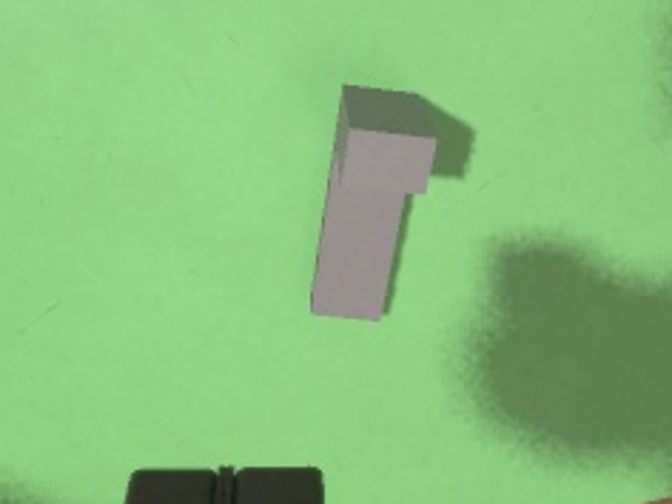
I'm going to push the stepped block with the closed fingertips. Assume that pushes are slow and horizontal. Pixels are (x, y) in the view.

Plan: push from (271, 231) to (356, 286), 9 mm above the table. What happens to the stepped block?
It slides, and turns counterclockwise by about 30° (seen from above).
